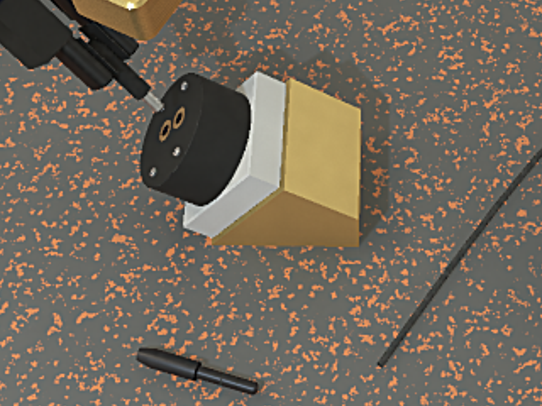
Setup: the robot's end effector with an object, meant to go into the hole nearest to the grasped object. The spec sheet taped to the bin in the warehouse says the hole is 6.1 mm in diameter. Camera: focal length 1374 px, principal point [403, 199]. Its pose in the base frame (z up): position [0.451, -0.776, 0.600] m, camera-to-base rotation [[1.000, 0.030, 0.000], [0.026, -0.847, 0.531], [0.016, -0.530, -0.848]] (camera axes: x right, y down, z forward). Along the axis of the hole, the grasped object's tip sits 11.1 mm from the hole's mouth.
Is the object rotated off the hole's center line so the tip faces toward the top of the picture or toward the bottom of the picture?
Down
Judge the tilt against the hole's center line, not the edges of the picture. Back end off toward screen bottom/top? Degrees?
Toward screen top, 21°
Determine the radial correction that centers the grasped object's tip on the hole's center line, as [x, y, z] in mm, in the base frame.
[-1.4, 0.9, -1.8]
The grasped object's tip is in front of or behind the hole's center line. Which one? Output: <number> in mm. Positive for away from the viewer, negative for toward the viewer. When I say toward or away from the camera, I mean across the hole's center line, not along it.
-2.4
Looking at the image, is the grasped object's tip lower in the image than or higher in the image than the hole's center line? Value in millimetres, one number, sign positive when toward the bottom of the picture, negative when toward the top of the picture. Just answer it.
-0.6
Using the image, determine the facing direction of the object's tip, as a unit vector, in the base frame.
[0.66, -0.32, -0.68]
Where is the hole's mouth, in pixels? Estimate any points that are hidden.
[178, 118]
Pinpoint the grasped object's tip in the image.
[160, 109]
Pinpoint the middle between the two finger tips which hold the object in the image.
[116, 68]
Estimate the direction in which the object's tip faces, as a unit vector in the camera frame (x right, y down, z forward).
[0.65, 0.65, 0.40]
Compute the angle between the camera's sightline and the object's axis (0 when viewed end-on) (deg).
76°
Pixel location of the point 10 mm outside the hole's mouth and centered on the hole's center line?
[160, 110]
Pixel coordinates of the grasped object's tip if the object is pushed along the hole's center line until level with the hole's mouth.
[181, 117]
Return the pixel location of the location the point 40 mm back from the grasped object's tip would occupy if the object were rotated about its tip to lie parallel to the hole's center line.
[83, 77]
